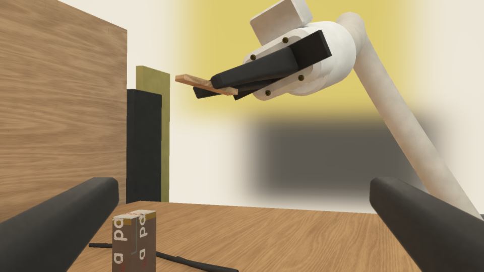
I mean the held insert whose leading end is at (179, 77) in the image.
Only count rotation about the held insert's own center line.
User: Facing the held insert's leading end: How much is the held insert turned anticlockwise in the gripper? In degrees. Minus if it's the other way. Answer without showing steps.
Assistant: -17.1

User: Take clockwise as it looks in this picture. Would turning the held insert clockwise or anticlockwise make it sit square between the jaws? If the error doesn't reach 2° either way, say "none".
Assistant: anticlockwise

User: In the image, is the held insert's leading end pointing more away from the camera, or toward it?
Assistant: toward

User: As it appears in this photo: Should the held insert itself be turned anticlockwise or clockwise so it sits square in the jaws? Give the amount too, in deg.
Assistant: anticlockwise, 17.1°
